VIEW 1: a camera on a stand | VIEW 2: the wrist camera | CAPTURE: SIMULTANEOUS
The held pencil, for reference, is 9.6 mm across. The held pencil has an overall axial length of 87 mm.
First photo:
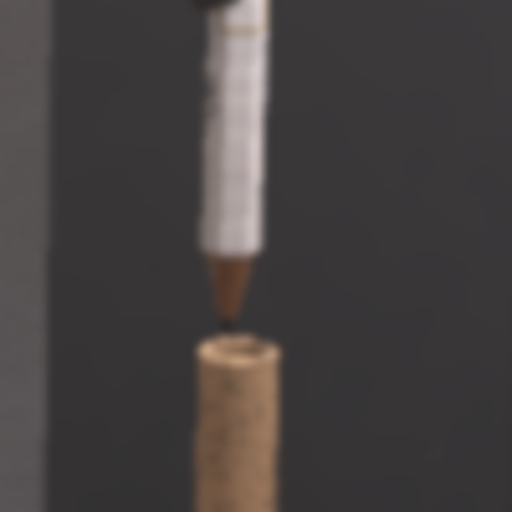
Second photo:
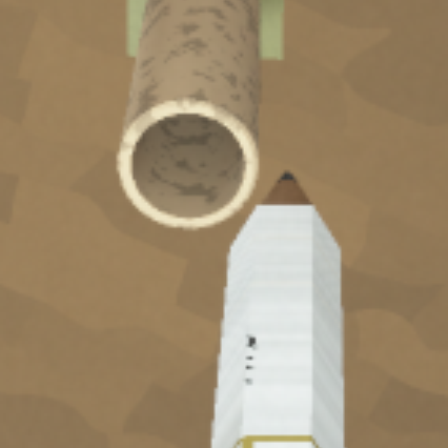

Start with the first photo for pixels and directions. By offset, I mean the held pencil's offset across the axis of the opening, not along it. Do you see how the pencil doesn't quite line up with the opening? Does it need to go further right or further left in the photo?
It needs to go further right.
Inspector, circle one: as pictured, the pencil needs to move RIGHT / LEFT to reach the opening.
Right
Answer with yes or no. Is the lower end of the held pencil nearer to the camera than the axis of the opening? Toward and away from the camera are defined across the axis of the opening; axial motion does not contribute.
Yes
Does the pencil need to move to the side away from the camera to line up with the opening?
Yes
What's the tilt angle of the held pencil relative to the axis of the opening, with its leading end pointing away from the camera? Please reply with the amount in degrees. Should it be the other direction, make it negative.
-1
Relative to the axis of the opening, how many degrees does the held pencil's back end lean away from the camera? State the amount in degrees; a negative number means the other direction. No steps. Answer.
+1
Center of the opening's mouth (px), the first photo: [239, 350]
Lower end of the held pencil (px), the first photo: [227, 337]
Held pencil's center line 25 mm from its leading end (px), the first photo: [231, 196]
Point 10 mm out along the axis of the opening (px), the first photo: [240, 295]
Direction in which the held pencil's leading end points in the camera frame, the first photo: [-0.01, 0.98, 0.18]
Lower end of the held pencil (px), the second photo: [287, 176]
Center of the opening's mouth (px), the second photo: [188, 166]
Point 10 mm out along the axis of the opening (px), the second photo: [184, 209]
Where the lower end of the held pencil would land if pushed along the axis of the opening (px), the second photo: [287, 156]
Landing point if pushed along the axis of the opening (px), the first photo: [226, 364]
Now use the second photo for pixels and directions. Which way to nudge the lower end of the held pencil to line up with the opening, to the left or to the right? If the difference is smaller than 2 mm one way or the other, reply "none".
Left
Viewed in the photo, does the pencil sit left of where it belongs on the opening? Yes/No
No
